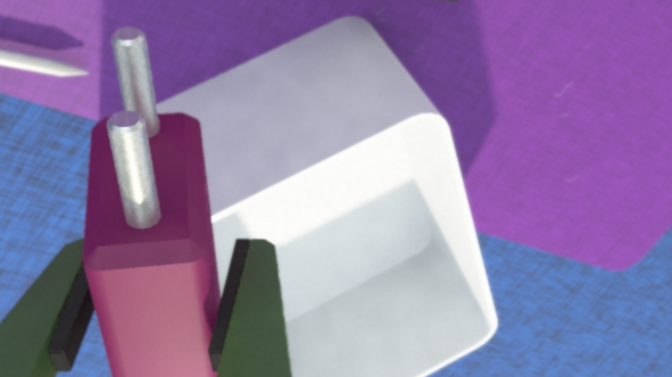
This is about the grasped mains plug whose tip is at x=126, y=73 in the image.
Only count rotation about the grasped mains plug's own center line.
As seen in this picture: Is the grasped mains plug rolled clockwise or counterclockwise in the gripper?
Counterclockwise

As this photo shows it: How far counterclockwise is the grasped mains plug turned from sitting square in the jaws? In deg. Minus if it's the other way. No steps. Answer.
+12.4

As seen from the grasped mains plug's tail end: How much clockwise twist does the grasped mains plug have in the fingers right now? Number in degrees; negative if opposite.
+12.4

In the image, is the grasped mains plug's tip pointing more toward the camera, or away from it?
Toward

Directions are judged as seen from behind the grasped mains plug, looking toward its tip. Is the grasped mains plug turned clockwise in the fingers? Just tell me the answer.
Yes
